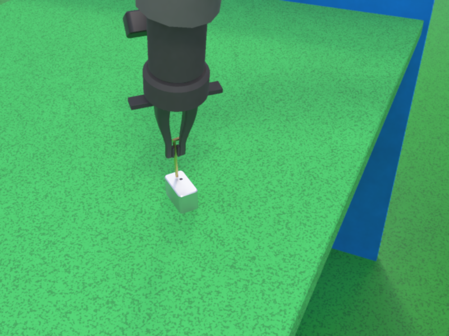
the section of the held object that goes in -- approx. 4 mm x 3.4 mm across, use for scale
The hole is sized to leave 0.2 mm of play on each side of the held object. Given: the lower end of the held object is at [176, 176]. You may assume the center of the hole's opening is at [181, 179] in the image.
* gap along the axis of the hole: 1 mm
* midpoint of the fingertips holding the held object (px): [175, 155]
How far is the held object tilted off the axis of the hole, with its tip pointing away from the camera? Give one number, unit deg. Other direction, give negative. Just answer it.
-1.3
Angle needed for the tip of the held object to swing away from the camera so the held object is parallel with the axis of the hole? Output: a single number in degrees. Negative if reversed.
1.3
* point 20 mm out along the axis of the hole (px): [180, 164]
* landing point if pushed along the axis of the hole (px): [177, 177]
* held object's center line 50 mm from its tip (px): [174, 138]
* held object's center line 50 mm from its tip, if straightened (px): [174, 139]
